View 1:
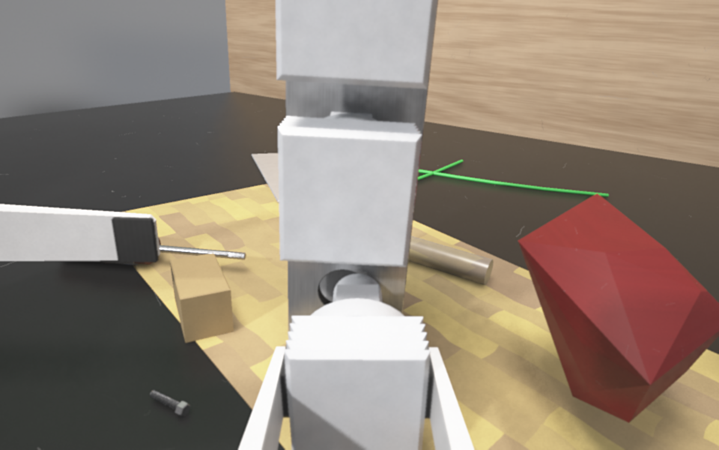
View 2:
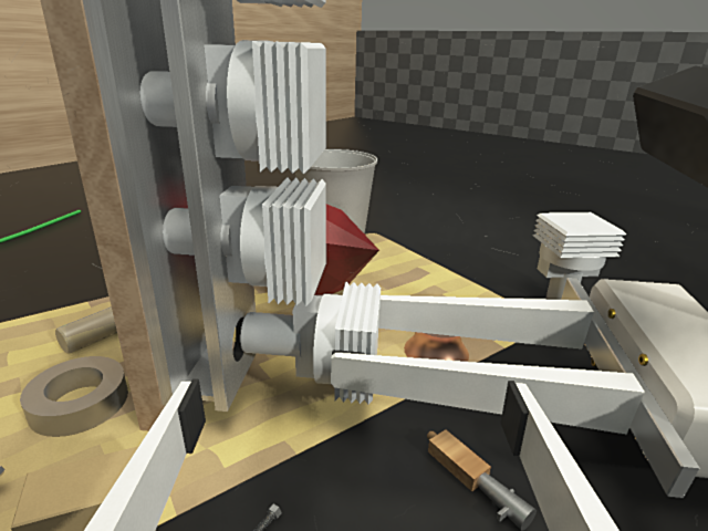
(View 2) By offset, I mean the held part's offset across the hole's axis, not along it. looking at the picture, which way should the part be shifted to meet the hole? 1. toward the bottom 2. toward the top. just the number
1
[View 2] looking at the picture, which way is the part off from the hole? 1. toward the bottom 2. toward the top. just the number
2
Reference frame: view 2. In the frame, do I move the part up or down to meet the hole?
down
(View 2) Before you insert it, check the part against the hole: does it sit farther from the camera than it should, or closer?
Farther
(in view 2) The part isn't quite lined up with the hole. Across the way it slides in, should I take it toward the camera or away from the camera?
toward
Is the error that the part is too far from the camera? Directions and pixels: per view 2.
Yes
